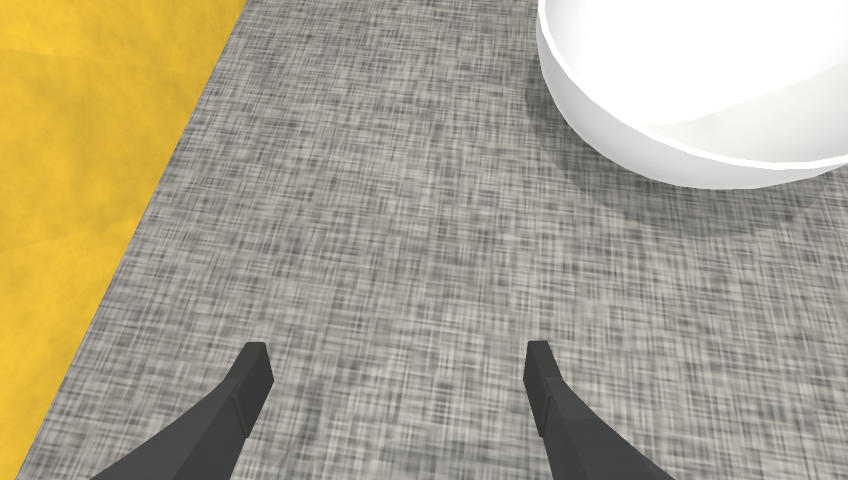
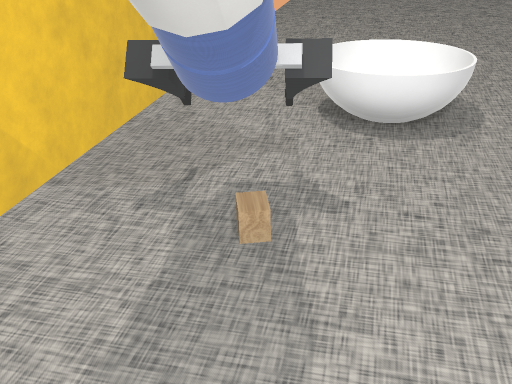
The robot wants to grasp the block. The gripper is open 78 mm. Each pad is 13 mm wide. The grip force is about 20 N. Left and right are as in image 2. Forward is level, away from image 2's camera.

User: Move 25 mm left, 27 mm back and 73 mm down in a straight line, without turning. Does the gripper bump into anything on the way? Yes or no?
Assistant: Yes
